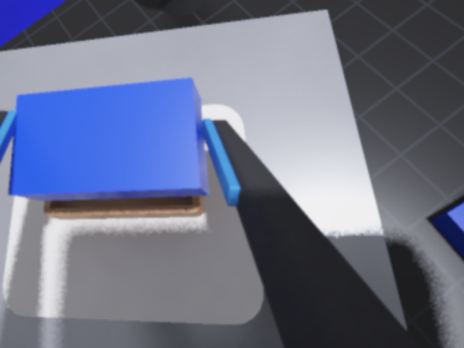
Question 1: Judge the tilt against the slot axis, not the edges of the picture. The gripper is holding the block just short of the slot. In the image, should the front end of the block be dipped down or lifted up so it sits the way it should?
down

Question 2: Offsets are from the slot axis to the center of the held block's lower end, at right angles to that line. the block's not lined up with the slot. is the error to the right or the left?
to the right

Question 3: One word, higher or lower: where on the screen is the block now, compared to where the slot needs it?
lower

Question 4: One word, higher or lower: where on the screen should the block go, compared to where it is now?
higher

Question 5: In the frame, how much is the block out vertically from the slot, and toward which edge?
3.4 mm, toward the bottom edge
